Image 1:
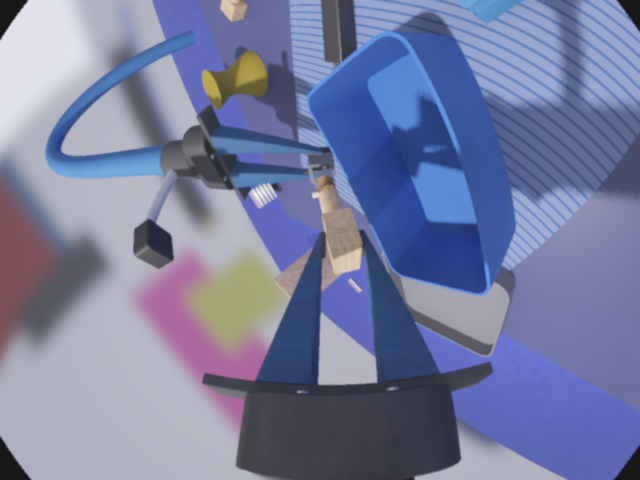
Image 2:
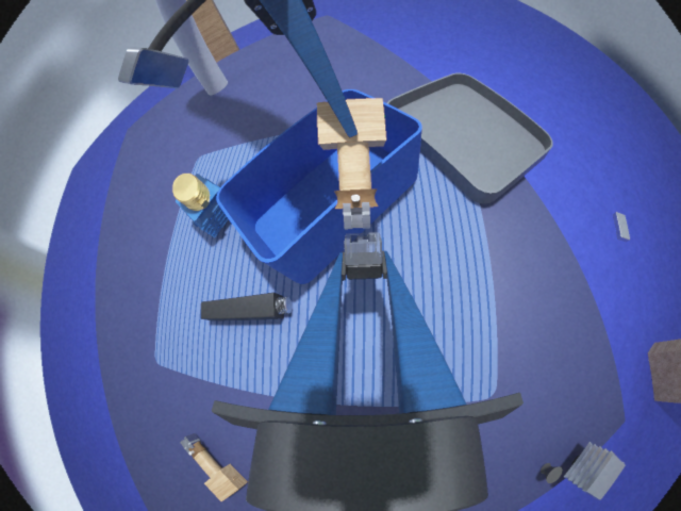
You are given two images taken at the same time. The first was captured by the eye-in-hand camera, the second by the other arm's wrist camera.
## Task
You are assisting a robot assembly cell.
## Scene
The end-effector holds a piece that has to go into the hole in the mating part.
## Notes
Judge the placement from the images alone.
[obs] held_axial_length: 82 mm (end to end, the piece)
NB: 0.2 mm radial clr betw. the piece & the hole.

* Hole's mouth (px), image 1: (322, 173)
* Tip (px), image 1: (322, 176)
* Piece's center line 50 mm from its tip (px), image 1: (336, 222)
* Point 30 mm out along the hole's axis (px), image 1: (324, 198)
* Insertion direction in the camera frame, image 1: [-0.06, -0.86, 0.50]
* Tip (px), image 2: (357, 227)
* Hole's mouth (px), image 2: (362, 237)
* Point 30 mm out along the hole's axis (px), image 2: (360, 192)
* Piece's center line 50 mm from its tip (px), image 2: (353, 150)
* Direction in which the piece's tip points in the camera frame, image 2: [0.06, 0.97, 0.22]
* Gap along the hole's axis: 7.3 mm
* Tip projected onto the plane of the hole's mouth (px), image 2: (358, 237)
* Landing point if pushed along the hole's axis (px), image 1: (322, 170)
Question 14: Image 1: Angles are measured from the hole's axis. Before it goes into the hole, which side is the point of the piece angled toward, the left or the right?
It's angled toward the left.
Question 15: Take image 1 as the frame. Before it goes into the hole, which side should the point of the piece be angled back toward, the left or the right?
It should be angled back toward the right.
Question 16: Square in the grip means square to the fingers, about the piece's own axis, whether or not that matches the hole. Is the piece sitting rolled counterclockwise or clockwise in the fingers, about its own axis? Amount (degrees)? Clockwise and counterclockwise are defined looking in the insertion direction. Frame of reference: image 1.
0°
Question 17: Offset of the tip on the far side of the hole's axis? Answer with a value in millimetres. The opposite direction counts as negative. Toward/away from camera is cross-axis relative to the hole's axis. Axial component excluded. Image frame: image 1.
-3.1
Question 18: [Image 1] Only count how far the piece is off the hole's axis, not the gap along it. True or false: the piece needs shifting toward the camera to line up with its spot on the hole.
False
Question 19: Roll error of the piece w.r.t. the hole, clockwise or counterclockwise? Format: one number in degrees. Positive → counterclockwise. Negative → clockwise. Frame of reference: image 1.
0
